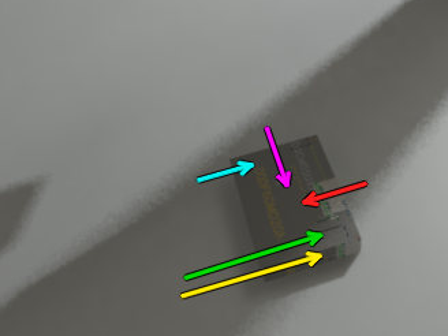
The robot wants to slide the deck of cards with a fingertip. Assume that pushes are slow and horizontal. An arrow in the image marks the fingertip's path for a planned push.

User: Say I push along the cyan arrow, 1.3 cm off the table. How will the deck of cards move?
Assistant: It slides, and turns clockwise by about 15° (seen from above).
